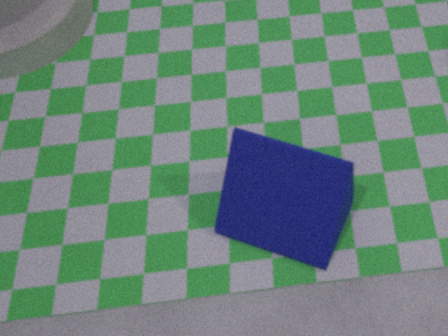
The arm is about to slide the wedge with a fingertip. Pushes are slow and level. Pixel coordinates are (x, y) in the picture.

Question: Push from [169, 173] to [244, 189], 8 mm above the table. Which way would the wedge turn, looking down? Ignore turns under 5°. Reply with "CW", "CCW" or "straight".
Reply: straight
